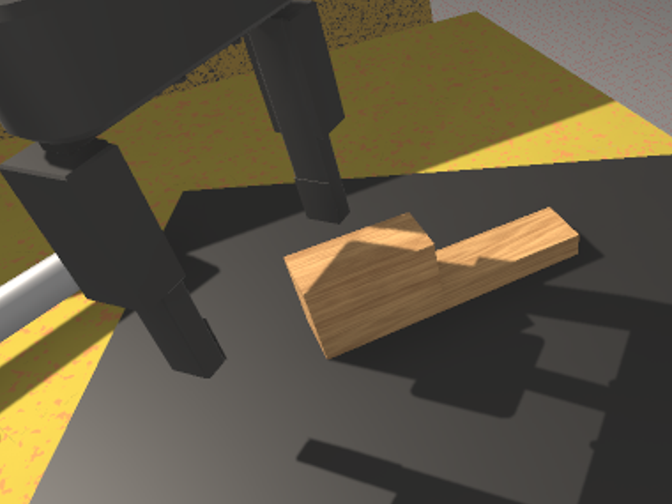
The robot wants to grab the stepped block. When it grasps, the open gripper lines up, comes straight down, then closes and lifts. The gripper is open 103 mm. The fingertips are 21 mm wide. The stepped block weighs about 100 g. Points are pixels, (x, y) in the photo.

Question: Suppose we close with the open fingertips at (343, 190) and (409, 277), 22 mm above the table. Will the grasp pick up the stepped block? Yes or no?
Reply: No
